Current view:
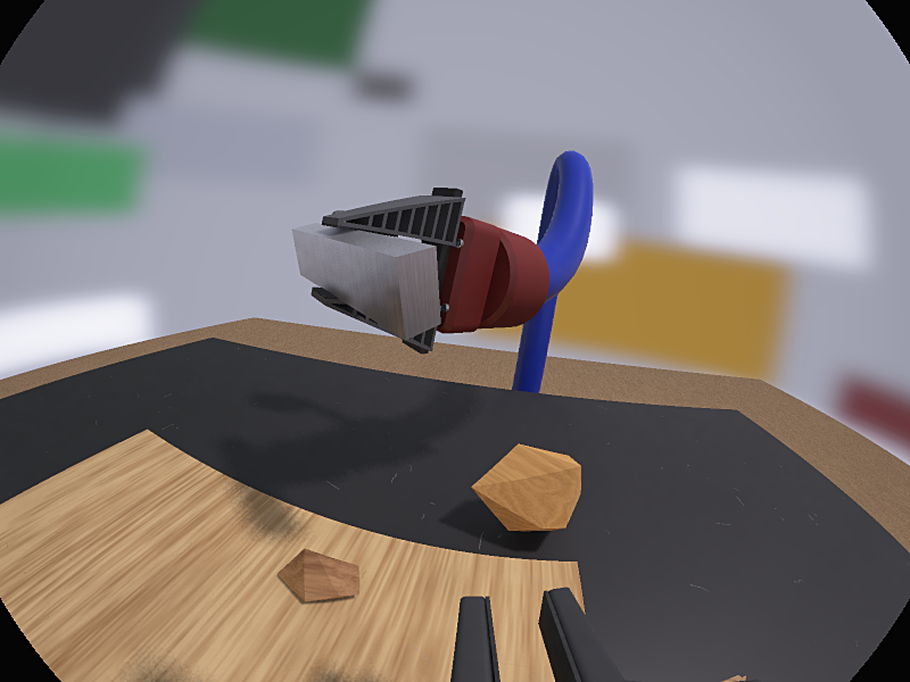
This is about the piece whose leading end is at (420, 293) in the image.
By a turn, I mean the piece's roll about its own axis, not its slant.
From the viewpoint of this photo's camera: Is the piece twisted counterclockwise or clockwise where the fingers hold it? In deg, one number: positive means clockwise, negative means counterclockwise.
-20
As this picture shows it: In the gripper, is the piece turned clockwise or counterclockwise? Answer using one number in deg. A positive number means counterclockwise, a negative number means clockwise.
20
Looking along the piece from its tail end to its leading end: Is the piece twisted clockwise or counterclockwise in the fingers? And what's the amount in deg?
clockwise, 20°
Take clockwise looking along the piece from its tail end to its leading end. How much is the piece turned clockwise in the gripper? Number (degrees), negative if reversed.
20
